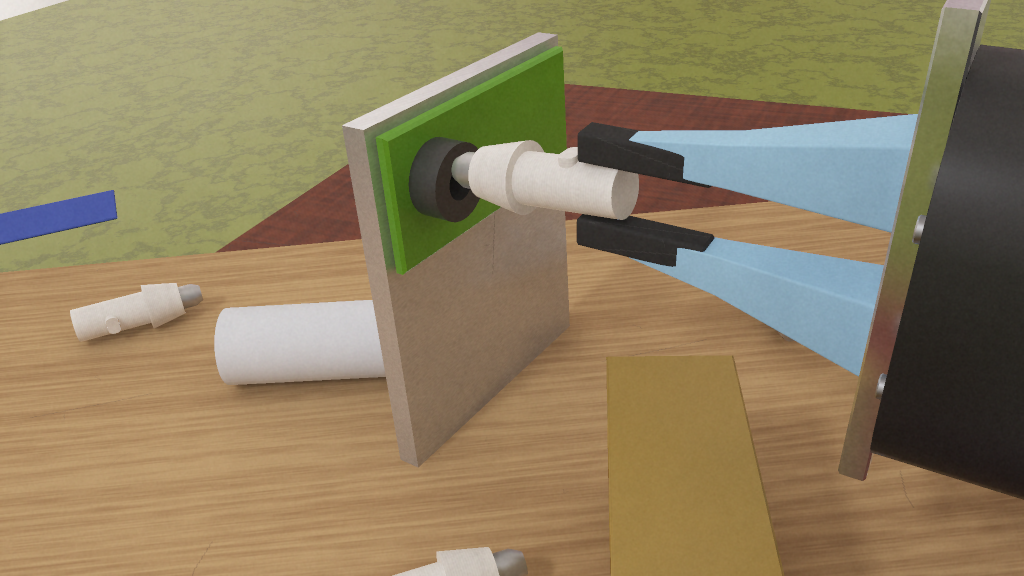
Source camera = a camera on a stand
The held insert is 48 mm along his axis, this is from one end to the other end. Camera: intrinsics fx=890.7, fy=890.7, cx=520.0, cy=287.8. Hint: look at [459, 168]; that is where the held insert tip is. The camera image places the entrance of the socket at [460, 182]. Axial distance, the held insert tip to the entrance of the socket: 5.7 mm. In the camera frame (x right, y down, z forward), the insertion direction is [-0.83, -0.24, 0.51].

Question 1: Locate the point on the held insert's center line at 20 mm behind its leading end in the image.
[522, 177]

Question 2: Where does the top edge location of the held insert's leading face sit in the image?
[461, 156]

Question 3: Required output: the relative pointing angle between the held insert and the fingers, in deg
8

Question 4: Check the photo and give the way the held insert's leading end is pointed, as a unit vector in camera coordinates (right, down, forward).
[-0.82, -0.18, 0.54]

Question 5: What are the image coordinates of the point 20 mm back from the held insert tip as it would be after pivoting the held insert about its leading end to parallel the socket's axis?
[523, 182]

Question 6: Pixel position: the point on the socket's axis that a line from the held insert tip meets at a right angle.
[477, 186]

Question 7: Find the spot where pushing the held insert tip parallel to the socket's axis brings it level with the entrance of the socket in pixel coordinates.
[442, 164]

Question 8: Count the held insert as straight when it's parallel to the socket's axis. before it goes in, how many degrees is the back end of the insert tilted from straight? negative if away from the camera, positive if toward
+2°

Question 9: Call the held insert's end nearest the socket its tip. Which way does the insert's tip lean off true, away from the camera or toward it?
Away

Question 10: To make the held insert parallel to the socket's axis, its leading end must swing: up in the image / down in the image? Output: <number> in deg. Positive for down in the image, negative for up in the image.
-4

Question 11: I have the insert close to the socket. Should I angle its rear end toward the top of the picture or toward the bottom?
Bottom

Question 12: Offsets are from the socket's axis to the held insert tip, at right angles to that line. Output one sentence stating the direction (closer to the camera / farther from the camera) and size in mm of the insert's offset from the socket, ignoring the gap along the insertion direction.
The insert is 10 mm closer to the camera.
